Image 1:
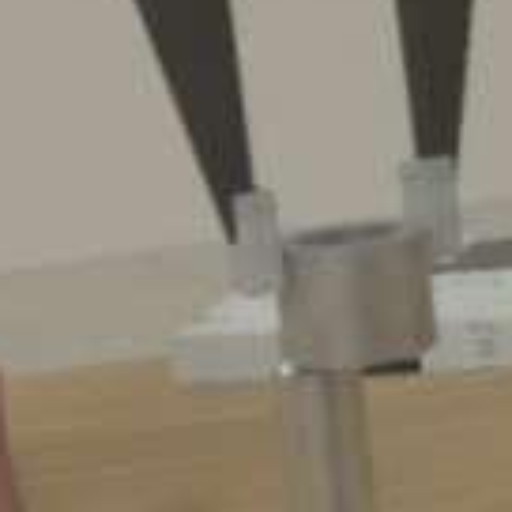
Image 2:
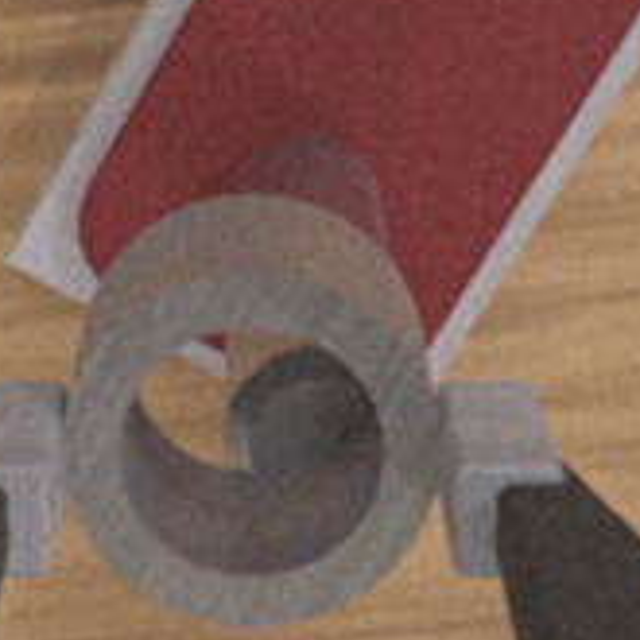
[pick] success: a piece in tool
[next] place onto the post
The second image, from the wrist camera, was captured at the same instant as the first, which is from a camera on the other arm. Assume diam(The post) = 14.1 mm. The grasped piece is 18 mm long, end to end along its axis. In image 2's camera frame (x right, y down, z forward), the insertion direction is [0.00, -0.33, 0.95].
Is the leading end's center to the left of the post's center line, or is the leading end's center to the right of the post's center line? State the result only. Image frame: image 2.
left

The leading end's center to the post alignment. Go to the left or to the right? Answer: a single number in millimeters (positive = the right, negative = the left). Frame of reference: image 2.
+5

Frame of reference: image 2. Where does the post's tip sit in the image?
(322, 447)

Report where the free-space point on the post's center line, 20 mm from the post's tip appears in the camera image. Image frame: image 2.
(331, 565)

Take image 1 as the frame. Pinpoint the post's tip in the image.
(314, 351)

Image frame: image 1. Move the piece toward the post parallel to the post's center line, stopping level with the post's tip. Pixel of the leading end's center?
(361, 351)

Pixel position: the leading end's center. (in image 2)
(252, 358)

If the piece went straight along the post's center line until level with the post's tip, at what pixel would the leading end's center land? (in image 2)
(252, 358)

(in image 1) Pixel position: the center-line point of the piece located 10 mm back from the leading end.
(353, 286)

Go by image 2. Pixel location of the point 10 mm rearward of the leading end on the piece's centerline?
(252, 409)

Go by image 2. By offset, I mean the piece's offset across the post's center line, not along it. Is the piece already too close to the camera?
Yes

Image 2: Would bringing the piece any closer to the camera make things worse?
Yes

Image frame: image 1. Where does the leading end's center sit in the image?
(361, 350)

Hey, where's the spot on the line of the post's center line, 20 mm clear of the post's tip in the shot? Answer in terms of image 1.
(297, 224)

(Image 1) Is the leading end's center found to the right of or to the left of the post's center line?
right

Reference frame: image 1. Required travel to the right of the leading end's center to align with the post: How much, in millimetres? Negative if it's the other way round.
-7

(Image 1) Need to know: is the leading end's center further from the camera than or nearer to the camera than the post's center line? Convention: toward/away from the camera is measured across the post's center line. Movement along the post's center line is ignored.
nearer

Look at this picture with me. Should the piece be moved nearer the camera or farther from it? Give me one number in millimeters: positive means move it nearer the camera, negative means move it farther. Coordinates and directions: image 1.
-4 mm
